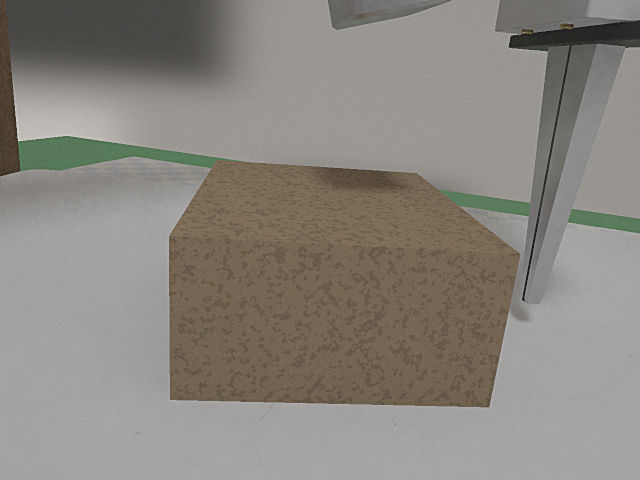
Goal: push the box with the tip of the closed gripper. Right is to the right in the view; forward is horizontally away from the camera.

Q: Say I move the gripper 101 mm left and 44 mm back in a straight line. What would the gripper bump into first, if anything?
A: The box
